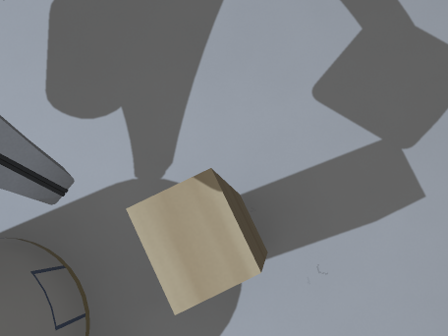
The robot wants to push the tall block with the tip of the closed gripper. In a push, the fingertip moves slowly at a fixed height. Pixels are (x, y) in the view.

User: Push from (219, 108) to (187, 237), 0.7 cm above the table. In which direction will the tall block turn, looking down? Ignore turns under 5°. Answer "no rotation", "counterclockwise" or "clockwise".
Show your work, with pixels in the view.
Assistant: In the view, it goes mostly down.
The center of mass is at (217, 236). Projected to the push's height, it's at (229, 235).
The push's line passes left of the center of mass.
Pushing down, left of the center of mass, turns it counterclockwise.
Answer: counterclockwise
